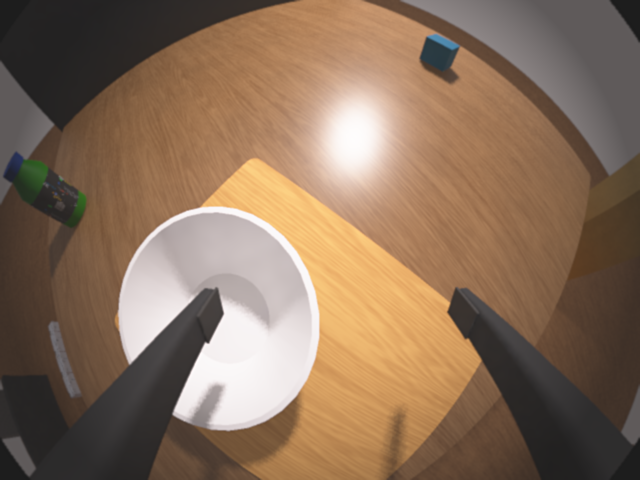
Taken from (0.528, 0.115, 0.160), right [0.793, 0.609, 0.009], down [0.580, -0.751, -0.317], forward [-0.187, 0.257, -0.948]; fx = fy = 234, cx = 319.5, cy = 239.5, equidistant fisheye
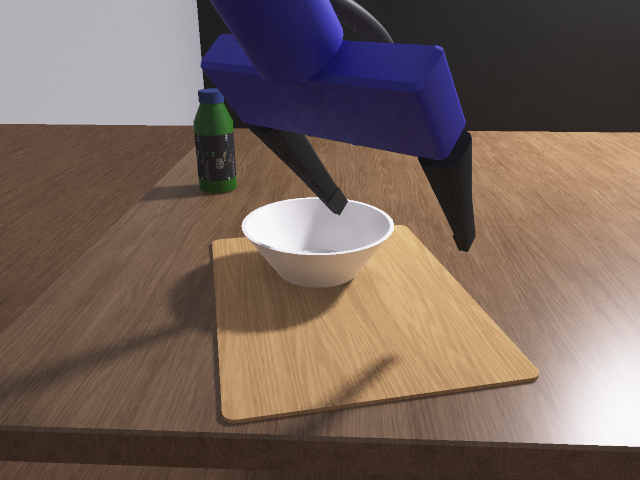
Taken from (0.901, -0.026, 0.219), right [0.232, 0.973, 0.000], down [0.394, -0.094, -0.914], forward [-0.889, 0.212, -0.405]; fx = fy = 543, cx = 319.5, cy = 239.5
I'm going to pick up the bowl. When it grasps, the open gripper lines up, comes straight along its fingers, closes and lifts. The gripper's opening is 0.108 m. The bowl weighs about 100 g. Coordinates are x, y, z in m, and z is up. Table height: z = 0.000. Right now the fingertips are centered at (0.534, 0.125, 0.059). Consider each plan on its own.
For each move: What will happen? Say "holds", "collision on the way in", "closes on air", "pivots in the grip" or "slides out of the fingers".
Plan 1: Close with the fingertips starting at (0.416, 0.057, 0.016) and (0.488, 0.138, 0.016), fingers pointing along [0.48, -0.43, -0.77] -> slides out of the fingers
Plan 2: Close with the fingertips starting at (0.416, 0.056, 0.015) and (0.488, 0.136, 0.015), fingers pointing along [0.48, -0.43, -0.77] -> slides out of the fingers
